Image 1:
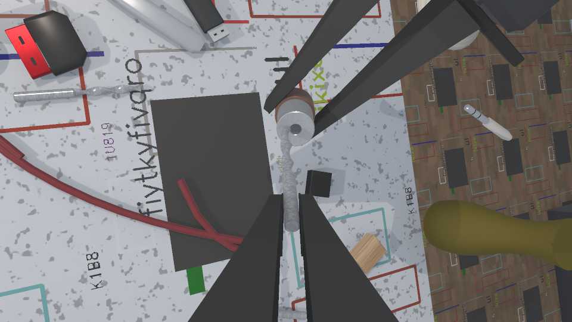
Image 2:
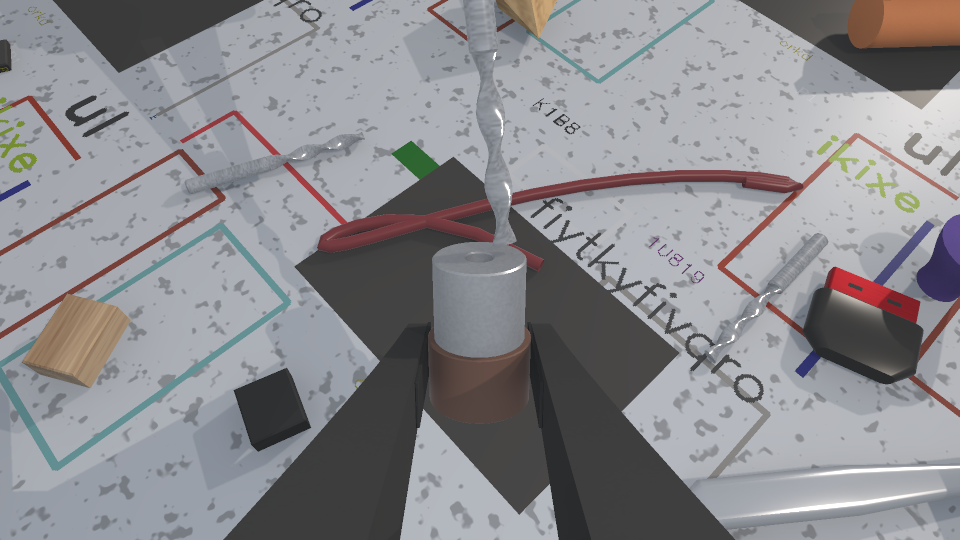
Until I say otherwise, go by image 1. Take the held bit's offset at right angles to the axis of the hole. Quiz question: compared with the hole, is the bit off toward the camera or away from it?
Toward it

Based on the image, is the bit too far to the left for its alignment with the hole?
Yes

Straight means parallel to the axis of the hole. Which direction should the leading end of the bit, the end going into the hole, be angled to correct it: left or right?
right

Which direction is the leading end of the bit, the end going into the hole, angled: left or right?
left

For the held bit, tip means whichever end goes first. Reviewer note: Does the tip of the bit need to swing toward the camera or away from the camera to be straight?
The tip needs to swing 7° away from the camera.

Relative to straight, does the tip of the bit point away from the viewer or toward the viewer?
toward
